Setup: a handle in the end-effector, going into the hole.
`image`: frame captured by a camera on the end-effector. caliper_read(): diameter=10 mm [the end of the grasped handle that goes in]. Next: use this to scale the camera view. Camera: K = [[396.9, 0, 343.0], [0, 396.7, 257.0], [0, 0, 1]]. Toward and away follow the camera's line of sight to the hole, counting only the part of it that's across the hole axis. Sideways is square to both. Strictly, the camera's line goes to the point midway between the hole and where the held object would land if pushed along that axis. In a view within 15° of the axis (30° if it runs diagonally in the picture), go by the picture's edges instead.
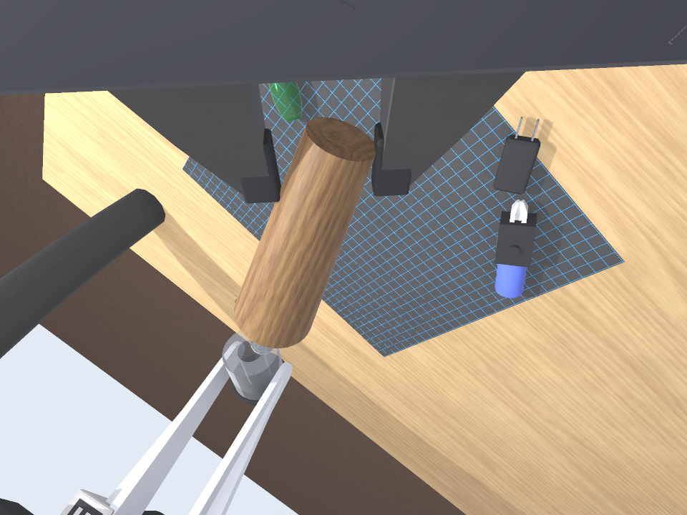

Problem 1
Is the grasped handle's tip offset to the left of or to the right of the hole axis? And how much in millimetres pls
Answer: Right, 5.5 mm
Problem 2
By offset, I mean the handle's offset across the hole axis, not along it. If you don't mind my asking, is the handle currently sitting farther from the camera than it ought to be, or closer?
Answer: closer
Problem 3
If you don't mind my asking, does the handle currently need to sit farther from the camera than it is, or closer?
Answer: farther
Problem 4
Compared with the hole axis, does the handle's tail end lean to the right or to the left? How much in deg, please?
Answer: Right, 19°
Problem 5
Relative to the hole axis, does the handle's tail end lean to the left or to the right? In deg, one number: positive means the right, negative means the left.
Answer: 19
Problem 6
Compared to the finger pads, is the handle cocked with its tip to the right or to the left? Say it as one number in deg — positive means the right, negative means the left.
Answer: -21
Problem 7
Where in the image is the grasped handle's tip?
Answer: (262, 344)
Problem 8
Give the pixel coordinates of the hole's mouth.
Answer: (250, 350)
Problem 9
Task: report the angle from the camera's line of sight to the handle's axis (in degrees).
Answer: 32°
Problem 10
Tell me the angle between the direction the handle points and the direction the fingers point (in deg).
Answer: 22°
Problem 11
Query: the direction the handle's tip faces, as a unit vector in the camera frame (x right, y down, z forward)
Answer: [-0.33, 0.66, 0.67]
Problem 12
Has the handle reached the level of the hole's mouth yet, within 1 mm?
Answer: No
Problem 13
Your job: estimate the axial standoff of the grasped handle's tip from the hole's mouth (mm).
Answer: 12.9 mm
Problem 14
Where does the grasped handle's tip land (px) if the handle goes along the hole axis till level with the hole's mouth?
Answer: (267, 360)
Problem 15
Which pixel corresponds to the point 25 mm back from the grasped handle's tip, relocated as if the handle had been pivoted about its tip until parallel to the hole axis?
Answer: (250, 309)
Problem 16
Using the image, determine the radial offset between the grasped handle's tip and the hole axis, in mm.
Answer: 9.6 mm
